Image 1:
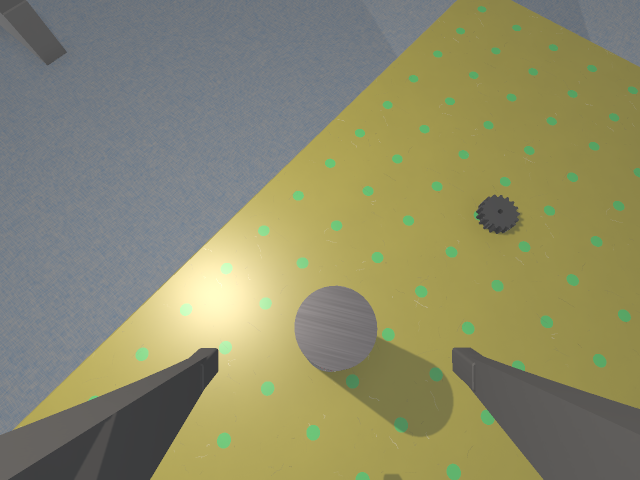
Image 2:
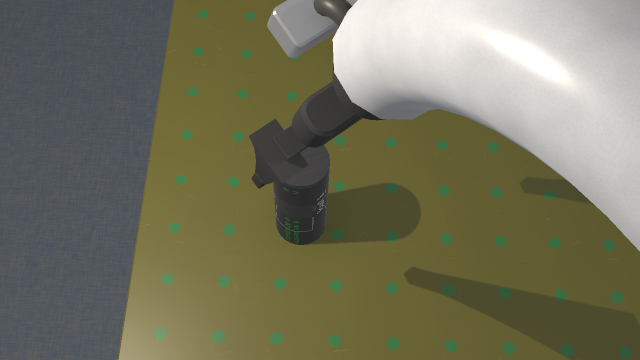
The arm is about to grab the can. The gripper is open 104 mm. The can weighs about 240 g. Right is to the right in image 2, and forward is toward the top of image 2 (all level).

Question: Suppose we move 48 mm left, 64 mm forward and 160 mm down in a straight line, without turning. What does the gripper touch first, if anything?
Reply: Nothing
